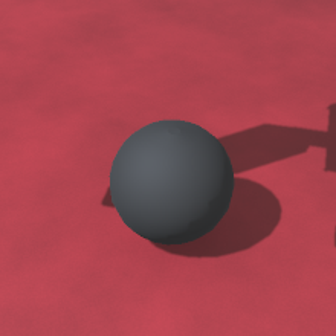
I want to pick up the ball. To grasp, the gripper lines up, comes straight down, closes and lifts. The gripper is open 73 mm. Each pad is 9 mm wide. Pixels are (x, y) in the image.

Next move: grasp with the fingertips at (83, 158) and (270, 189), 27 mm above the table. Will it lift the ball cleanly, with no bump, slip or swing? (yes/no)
yes
